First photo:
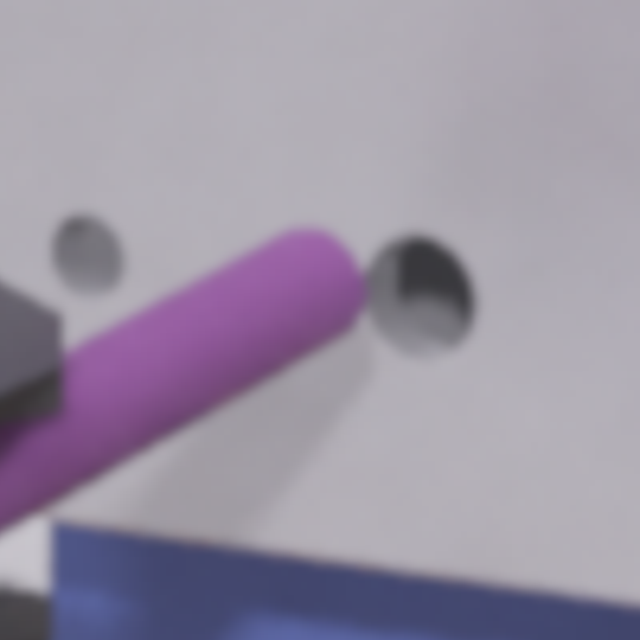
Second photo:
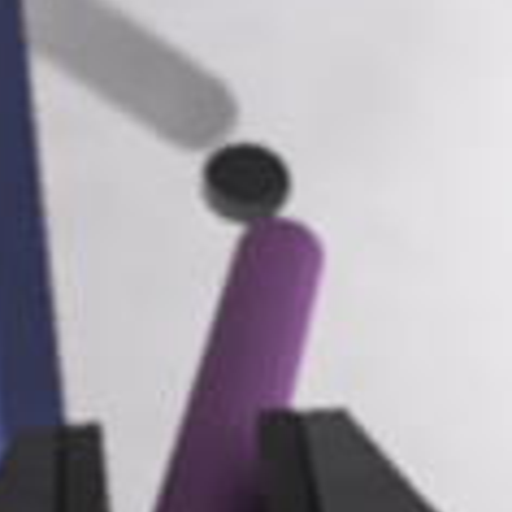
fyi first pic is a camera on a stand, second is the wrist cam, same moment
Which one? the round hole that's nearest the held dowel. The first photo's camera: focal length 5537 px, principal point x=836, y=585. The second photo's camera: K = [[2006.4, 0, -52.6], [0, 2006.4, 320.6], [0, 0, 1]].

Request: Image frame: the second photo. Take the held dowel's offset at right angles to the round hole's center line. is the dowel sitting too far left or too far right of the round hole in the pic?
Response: too far right

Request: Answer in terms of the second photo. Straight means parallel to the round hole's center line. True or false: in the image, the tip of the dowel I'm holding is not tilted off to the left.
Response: True

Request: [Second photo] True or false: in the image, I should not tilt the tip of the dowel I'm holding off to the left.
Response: False
